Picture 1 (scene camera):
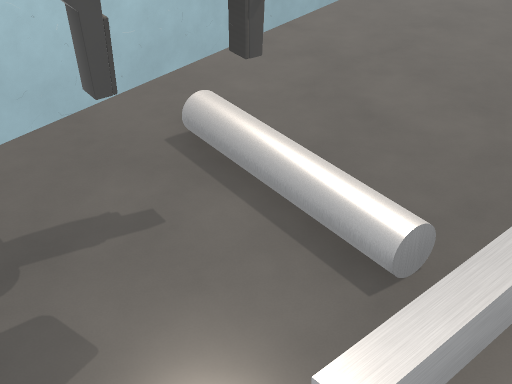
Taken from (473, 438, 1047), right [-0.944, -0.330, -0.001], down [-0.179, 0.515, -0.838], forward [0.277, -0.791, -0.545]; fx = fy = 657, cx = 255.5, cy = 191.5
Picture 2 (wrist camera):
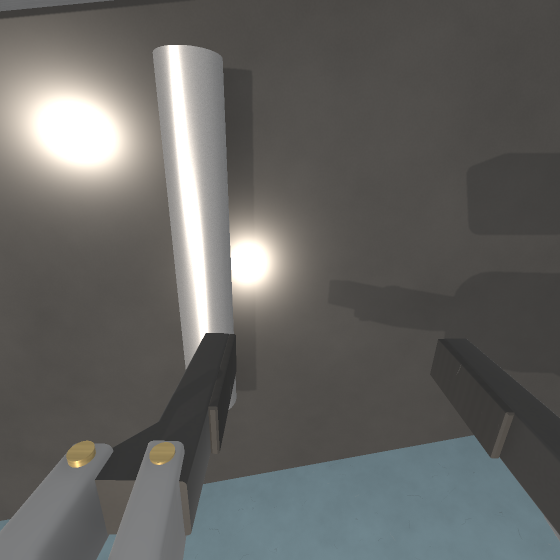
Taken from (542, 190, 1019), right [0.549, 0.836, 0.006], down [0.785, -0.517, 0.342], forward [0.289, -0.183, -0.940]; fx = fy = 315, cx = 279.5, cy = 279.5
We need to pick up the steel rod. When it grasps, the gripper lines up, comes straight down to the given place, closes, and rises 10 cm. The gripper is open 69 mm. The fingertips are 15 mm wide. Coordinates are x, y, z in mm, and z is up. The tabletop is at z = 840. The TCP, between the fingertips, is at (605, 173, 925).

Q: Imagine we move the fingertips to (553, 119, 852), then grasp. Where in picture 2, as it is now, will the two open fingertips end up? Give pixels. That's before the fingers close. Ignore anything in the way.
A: (117, 256) and (243, 259)

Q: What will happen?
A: It's held firmly, and lifts cleanly.

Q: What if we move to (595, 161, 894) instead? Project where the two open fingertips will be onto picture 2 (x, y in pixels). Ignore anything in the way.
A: (209, 308) and (366, 312)

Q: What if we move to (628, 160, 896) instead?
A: (250, 365) and (398, 368)
